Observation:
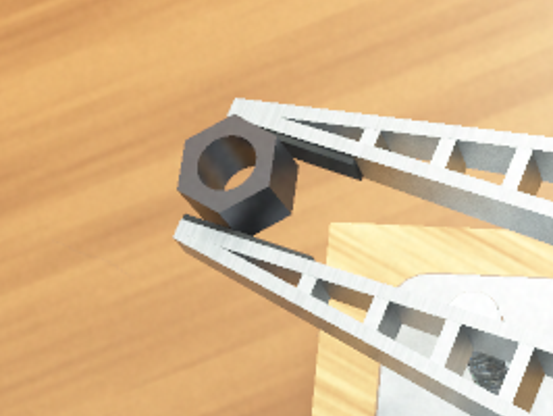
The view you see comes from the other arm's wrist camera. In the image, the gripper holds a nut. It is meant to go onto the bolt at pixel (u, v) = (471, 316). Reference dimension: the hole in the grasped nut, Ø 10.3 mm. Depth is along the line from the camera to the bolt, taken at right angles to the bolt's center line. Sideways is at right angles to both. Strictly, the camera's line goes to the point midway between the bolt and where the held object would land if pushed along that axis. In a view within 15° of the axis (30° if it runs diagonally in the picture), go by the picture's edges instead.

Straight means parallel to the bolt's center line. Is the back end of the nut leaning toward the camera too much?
No
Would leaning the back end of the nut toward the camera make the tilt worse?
No
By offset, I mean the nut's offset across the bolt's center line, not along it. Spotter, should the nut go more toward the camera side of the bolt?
Yes
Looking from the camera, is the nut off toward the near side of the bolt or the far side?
Far side
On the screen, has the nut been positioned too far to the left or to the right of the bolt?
It has been positioned too far to the left.
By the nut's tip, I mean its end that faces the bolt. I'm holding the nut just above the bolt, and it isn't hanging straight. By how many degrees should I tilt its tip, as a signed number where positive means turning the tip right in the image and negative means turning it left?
-5°
